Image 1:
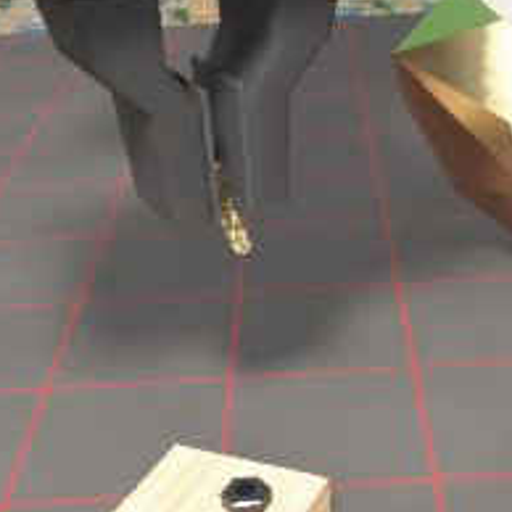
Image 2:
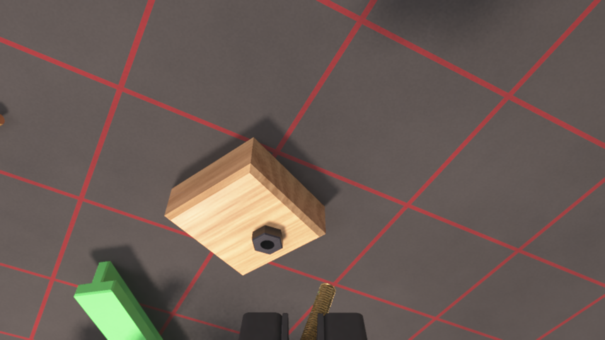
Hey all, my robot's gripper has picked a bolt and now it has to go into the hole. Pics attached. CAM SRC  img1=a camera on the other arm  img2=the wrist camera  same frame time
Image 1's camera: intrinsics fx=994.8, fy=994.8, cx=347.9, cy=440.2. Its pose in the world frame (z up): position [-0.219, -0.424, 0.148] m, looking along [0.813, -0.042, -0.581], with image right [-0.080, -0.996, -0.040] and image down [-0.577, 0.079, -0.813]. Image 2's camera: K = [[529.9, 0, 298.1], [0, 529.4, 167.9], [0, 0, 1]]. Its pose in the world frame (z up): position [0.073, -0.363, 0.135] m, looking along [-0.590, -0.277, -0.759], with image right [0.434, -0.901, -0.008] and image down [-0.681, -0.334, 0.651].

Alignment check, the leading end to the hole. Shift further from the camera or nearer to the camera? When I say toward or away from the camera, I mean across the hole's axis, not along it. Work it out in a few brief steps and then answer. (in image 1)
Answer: Image 1: leading end at (242, 248), hole at (245, 489)
Image 2: leading end at (328, 287), hole at (267, 244)
Let g be the gap along the axis, d the offset away from image 1's camera, and s the offset to the right in image 1
s ≈ 5.4 mm
In image 1 it looks 51.7 mm out along the axis: 0.79 g + 0.61 d - 0.01 s = 51.7
In image 2 it looks 9.3 mm out along the axis: 0.75 g - 0.63 d + 0.19 s = 9.3
Solving: g = 39.4 mm, d = 33.8 mm
Answer: nearer
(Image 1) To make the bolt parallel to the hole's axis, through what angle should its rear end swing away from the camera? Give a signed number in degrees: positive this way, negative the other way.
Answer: 10
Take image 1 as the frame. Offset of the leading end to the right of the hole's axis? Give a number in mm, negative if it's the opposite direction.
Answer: 5.4
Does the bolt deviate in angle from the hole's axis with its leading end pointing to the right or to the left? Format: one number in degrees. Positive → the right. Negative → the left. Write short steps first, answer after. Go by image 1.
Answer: Leading end at (242, 248)
10 mm back along its center line: (225, 210)
If it were straight, that would be at (238, 203)
The difference has a component of 13.5 px to the left
At about 4.79 px/mm, that's 13.5 / 4.79 = 2.8 mm
Its rear end leans asin(2.8 / 10) = 16° that way, so its leading end points to the right
Answer: 16
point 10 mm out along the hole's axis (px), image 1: (240, 451)
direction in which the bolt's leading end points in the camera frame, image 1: [0.29, 0.64, 0.71]
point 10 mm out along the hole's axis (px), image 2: (265, 268)
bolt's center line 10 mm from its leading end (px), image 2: (315, 323)
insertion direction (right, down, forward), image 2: [0.01, -0.65, 0.76]
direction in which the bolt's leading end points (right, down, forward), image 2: [0.33, -0.65, 0.69]
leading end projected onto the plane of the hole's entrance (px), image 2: (323, 178)
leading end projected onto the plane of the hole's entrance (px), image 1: (259, 399)
